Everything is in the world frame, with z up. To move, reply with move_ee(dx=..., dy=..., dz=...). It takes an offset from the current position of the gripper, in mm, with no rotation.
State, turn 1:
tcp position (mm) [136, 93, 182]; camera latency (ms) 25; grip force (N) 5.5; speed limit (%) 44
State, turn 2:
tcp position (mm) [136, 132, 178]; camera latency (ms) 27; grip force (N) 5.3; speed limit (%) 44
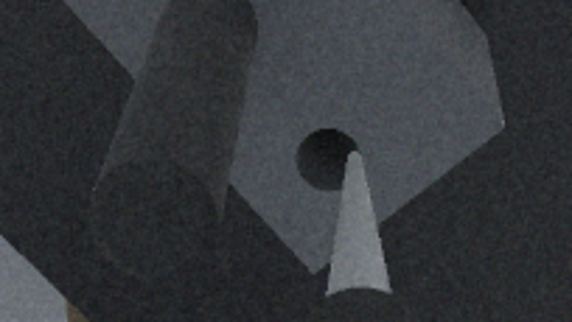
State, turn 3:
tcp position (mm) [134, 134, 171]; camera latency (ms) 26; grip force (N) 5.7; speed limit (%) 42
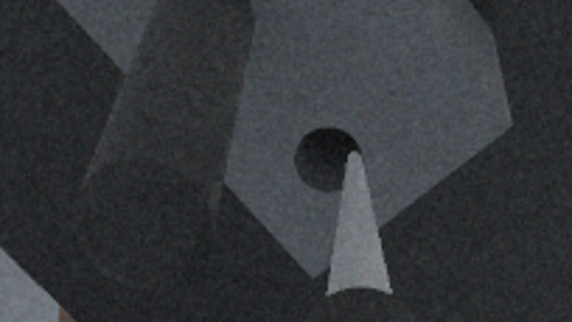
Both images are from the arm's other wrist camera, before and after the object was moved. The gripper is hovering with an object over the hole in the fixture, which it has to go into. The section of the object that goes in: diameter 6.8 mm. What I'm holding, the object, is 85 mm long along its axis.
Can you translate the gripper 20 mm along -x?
move_ee(dx=-20, dy=0, dz=0)
